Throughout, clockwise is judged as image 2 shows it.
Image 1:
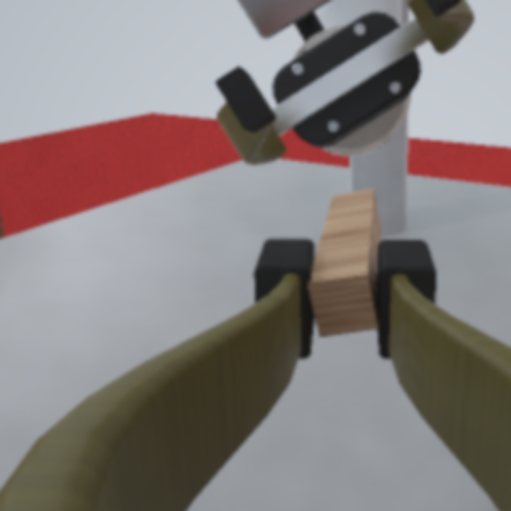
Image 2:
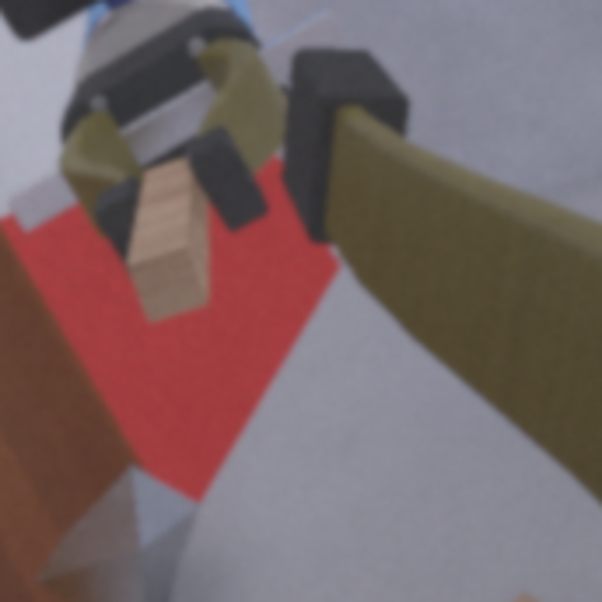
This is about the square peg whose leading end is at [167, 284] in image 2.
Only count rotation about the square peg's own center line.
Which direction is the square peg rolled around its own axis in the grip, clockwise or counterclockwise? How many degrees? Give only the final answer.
11 deg clockwise
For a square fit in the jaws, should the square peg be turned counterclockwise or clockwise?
counterclockwise
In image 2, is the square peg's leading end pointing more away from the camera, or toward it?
toward
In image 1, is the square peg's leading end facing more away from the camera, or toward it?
away
